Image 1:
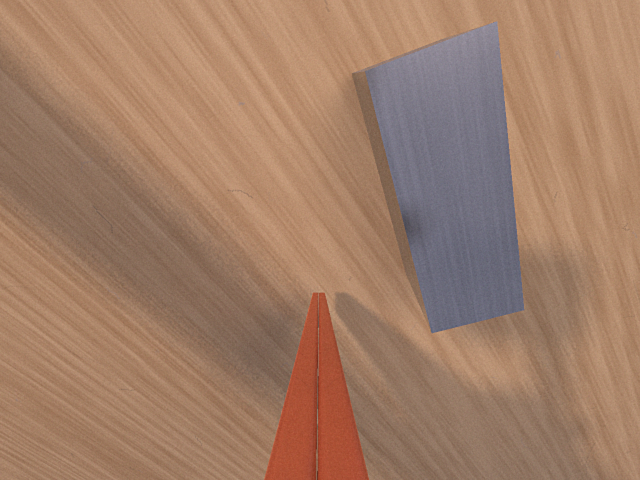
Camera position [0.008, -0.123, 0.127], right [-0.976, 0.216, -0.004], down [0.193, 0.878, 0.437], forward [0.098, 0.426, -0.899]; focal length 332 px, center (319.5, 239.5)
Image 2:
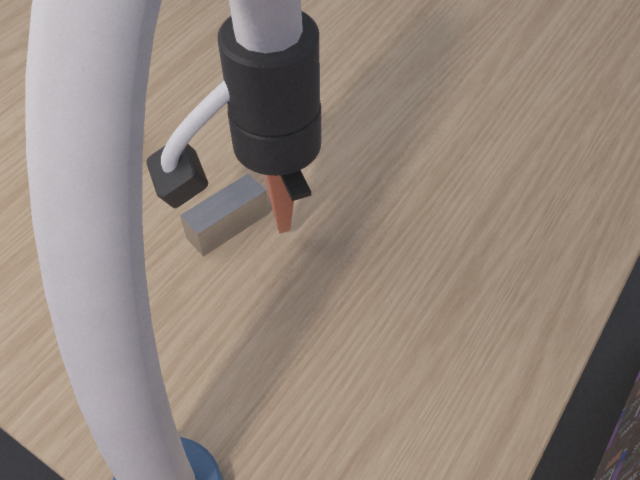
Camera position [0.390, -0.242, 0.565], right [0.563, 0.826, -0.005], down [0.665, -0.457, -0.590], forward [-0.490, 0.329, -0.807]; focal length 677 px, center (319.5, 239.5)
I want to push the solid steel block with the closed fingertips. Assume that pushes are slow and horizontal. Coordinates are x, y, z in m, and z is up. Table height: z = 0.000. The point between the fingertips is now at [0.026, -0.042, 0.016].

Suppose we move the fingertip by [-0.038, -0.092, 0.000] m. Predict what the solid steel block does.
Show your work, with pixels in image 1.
The push goes from [318, 302] to [379, 19].
In image 1, it goes mostly up.
The center of mass is at [436, 189]. Projected to the push's height, it's at [432, 186].
The push's line passes left of the center of mass.
Pushing up, left of the center of mass, turns it clockwise.
Answer: It slides, and turns clockwise by about 10° (seen from above).

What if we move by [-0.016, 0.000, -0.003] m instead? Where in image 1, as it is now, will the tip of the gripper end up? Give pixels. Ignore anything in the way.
[357, 290]

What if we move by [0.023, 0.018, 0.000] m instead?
[275, 343]
